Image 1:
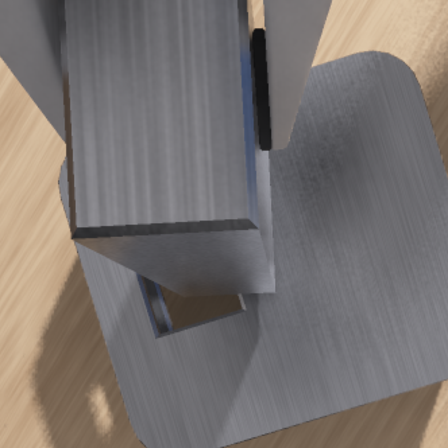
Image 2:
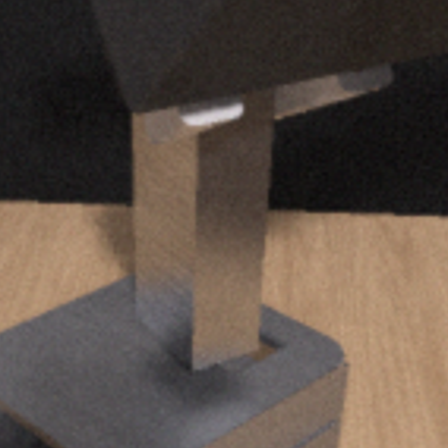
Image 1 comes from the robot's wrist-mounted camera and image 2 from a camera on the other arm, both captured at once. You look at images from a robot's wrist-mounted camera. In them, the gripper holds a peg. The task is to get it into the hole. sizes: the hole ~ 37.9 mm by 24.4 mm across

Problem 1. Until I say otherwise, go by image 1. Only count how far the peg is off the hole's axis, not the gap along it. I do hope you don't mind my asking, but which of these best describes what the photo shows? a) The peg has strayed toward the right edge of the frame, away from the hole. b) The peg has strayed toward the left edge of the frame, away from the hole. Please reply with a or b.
a
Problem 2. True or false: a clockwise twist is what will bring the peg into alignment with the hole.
False
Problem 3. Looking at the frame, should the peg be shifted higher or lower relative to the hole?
Lower
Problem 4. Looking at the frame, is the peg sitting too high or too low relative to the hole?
Too high
